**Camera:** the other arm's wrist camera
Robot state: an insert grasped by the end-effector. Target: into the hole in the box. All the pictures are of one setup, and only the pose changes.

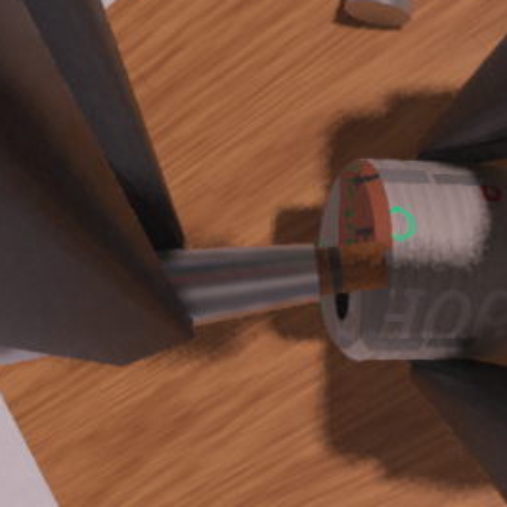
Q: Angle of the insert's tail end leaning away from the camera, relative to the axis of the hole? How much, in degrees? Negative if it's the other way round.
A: 15
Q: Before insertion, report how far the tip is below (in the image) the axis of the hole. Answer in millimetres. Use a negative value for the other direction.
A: -5
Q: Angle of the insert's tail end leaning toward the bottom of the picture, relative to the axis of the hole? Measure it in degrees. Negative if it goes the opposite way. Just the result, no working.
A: 7
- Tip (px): [383, 263]
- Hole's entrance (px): [341, 299]
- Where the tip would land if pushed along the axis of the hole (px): [390, 263]

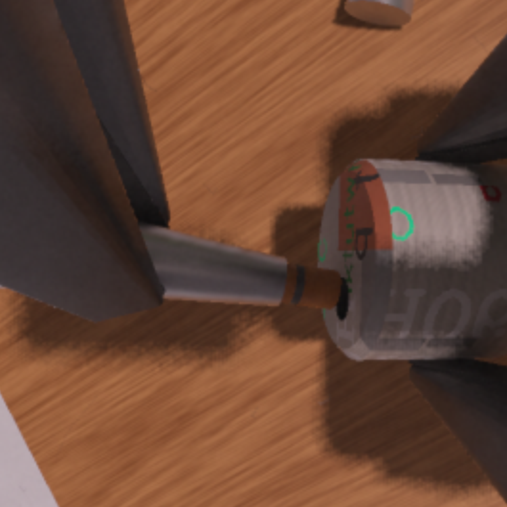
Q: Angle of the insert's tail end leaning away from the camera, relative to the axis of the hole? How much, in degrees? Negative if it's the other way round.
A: 0
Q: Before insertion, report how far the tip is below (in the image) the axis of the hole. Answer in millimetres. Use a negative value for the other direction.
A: -1
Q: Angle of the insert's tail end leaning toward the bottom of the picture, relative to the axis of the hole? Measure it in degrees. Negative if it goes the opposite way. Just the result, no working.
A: -8
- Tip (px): [334, 290]
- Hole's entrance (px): [341, 299]
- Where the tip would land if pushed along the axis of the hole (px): [343, 290]

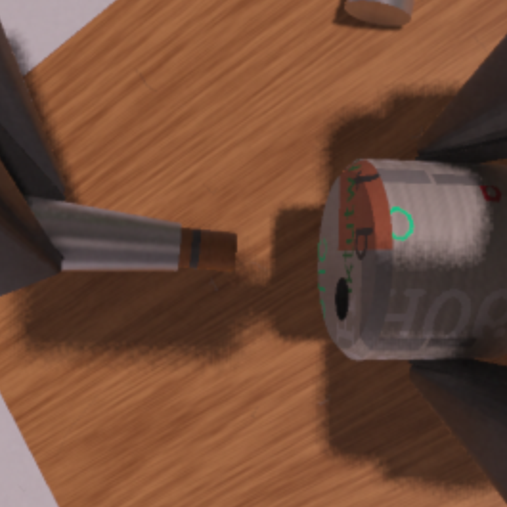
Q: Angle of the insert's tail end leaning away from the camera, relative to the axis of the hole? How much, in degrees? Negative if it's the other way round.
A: 3
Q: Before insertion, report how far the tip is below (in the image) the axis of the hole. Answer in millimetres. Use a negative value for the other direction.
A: -8
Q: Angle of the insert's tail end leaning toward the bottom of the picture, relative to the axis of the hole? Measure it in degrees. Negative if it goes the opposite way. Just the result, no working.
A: -4
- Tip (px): [234, 252]
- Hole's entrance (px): [341, 299]
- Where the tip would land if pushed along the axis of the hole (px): [334, 253]
